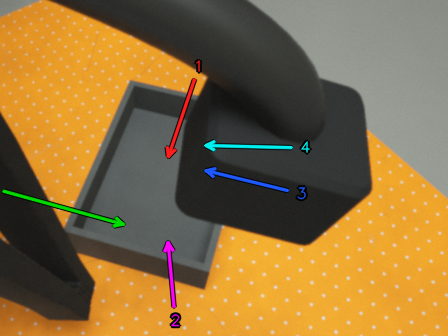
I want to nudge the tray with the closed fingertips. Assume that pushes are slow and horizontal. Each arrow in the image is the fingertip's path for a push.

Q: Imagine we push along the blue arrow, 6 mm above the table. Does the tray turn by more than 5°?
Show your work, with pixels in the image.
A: The push goes from (287, 190) to (206, 170).
In the image, it goes mostly left.
The center of mass is at (164, 180).
The push's line passes above the center of mass.
Pushing left, above the center of mass, turns it counterclockwise.
Answer: Yes
